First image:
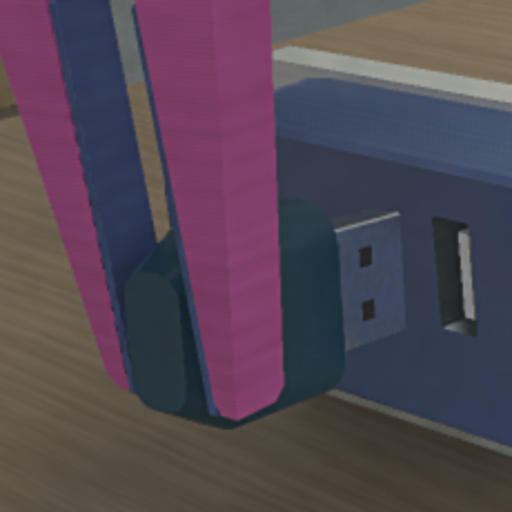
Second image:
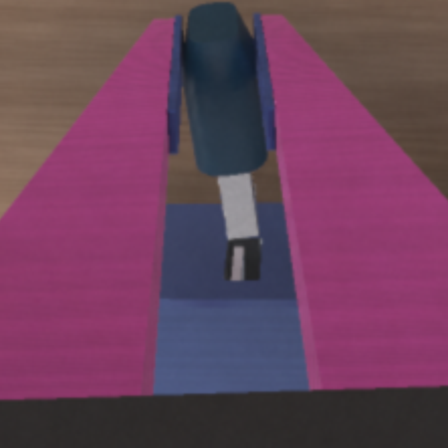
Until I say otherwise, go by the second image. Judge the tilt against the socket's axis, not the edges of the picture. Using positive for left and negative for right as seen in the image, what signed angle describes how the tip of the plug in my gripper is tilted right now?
-6°
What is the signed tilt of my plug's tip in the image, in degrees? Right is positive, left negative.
6°
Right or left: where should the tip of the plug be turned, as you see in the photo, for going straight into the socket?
left
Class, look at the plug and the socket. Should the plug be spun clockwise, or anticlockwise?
clockwise
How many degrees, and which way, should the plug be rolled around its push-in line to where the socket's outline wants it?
4° clockwise.
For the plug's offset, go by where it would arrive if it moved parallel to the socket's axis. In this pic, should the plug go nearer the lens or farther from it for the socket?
Farther
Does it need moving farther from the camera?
Yes.
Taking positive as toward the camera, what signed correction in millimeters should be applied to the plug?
-4 mm
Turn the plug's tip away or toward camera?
toward
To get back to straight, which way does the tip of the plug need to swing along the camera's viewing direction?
Toward the camera
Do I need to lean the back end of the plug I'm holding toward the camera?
No.
